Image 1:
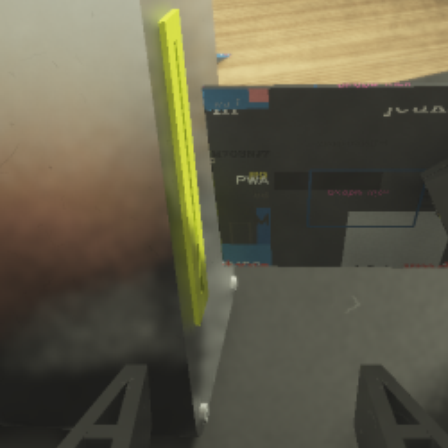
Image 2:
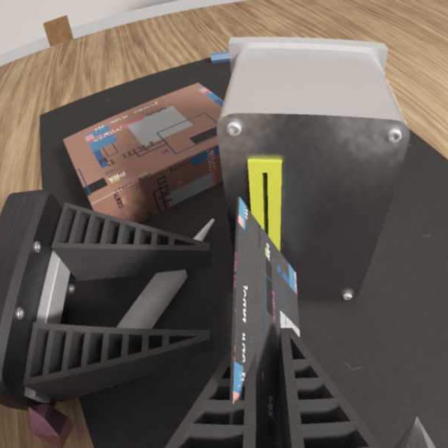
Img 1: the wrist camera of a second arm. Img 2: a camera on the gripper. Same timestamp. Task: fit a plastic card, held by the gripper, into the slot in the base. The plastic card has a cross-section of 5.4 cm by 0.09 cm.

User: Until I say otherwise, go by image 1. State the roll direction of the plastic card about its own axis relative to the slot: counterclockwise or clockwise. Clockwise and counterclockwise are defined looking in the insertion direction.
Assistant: Counterclockwise
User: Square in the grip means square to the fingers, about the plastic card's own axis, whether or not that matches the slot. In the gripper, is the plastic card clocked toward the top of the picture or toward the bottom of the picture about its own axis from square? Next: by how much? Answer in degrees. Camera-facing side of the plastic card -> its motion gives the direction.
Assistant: Down, 25 deg
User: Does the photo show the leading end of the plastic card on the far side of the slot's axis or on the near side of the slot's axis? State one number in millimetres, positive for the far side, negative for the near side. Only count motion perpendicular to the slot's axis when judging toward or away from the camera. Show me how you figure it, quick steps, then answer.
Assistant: Image 1: tip at (214, 190), slot at (190, 179)
Image 2: tip at (270, 240), slot at (266, 226)
Let g be the gap along the axis, d the offset away from image 1's camera, and s the offset downward in image 1
s ≈ 2.1 mm
In image 1 it looks 4.8 mm out along the axis: 0.98 g + 0.22 d = 4.8
In image 2 it looks 2.0 mm across the axis (right is positive): 0.92 d - 0.39 s = 2.0
Solving: g = 4.2 mm, d = 3.1 mm
=> 3.1
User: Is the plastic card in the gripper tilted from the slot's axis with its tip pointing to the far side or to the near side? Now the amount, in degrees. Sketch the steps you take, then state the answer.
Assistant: If it were straight, the plastic card would be seen about 80° from end-on
It's seen about 84° from end-on
Its back end leans 84 - 80 = 4° to the far side, so its tip points to the near side
=> Near side, 4 deg
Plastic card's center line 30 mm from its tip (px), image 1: (365, 190)
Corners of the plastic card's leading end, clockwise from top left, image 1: (202, 91), (223, 259), (222, 262), (202, 95)
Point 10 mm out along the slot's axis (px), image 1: (240, 179)
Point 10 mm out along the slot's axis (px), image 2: (264, 246)
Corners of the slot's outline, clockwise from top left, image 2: (262, 173), (267, 173), (269, 265), (265, 265)
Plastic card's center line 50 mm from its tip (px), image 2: (273, 366)
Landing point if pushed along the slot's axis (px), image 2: (271, 231)
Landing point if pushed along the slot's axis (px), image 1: (193, 190)
